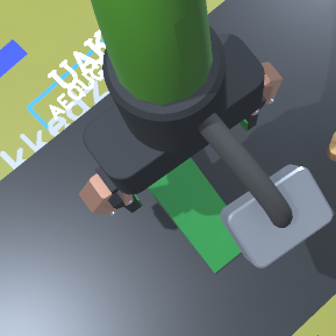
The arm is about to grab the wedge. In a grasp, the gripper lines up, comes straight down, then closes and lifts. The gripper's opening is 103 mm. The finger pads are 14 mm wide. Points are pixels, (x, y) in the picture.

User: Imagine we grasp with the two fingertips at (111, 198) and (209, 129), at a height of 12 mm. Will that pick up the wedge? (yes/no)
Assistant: yes
